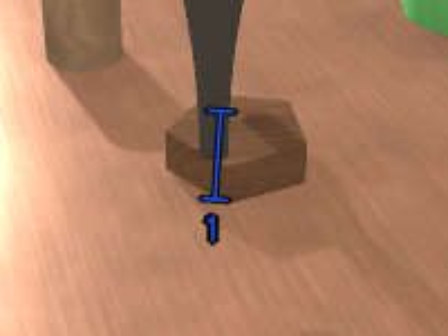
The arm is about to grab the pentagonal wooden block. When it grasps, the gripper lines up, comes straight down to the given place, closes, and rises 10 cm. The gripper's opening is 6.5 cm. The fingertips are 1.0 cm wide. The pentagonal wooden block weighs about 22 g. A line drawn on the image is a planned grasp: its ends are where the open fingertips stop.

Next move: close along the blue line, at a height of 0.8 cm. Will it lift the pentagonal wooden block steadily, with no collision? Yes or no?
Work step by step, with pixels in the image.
Open fingertips: [214, 199] and [220, 111]
Way in: clear.
The fingers overlap it by 1.0 cm from their tips.
Width at the pads: 5.1 cm
Once gripped, the pads press on it about 20° from head-on.
Weight: about 22 g
Center of mass: [238, 145], 0.8 cm horizontally from the middle of where it's gripped
The pads can hold that.
Answer: Yes
